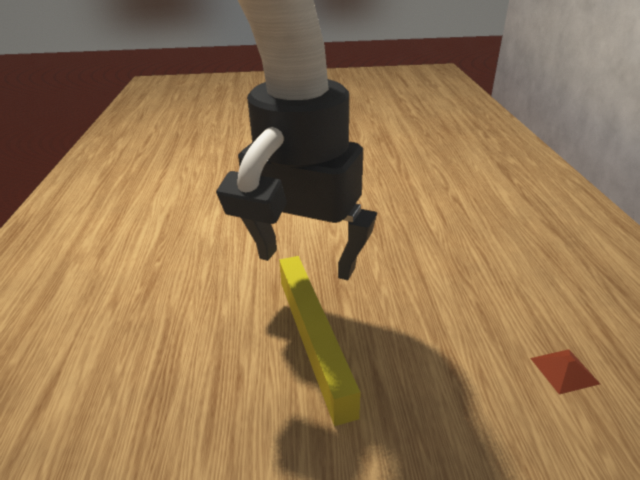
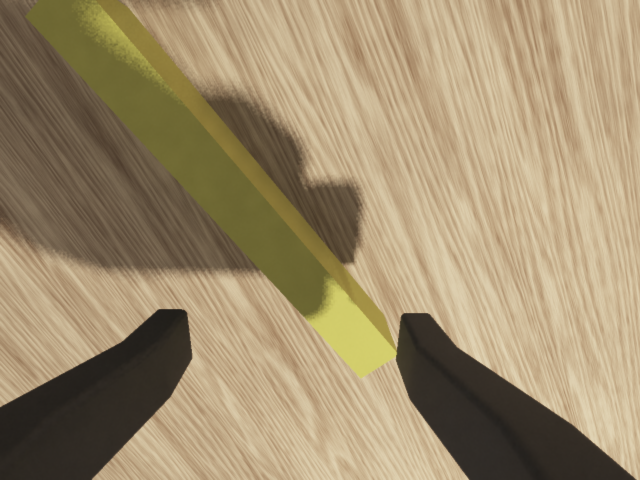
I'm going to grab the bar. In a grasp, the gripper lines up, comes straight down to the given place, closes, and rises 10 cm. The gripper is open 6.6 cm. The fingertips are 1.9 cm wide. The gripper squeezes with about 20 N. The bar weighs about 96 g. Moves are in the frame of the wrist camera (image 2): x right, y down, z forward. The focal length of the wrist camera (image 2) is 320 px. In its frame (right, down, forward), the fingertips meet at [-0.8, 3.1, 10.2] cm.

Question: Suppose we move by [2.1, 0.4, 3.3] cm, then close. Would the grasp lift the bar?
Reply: Yes

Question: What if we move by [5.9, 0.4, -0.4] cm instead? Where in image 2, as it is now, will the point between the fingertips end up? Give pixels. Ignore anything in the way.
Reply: [488, 356]

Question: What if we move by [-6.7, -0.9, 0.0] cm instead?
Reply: [84, 308]

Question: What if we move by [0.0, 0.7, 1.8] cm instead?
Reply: [298, 340]

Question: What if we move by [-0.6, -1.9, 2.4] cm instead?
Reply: [283, 270]

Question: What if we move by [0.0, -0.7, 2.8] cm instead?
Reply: [300, 298]

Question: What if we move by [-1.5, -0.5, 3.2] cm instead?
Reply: [263, 303]

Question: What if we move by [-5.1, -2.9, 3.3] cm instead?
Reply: [179, 243]
